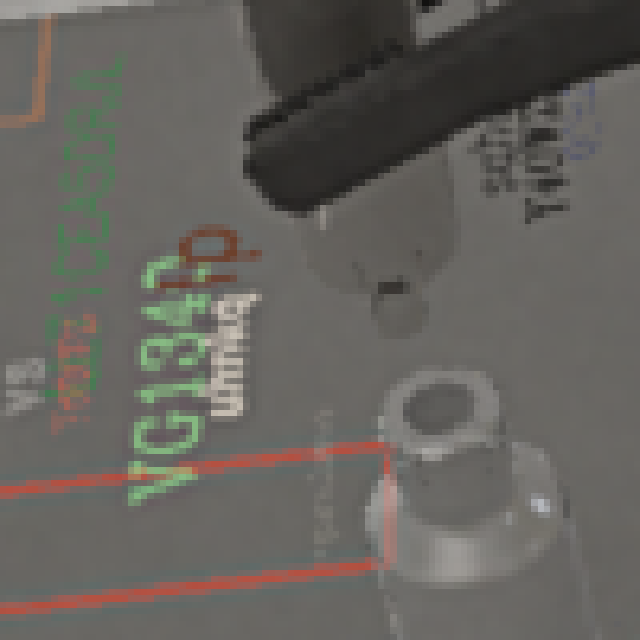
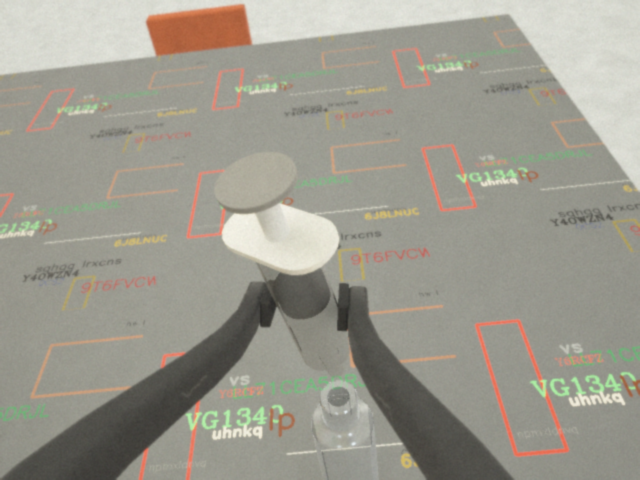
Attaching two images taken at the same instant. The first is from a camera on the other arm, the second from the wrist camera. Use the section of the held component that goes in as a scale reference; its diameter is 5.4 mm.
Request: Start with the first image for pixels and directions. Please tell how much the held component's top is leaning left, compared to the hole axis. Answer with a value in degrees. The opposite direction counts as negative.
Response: -1
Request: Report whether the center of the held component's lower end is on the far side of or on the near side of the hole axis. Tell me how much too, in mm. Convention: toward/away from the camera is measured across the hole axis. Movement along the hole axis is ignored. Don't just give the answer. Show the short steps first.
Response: The first image: tip at (401, 320), hole at (439, 407)
The second image: tip at (336, 371), hole at (338, 396)
Let g be the gap along the axis, d the offset away from the first image's camera, and s the offset to the right in the first image
s ≈ -1.2 mm
In the first image it looks 8.0 mm out along the axis: 0.72 g + 0.69 d = 8.0
In the second image it looks 0.5 mm across the axis (right is positive): 1.0 d + 0.1 s = 0.5
Solving: g = 10.5 mm, d = 0.6 mm
Final answer: 0.6 mm to the far side
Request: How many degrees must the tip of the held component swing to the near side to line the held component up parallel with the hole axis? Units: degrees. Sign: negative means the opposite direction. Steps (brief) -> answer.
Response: If it were straight, the held component would be seen about 48° from end-on
It's seen about 40° from end-on
Its top leans 48 - 40 = 8° to the near side, so its tip points to the far side
Final answer: +8
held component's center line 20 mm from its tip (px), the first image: (364, 164)
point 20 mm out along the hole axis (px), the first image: (394, 239)
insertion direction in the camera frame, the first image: [0.08, 0.60, 0.80]
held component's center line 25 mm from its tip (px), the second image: (313, 317)
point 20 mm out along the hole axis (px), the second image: (331, 354)
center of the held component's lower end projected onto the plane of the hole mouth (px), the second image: (339, 392)
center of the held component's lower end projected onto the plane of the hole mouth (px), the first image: (424, 406)
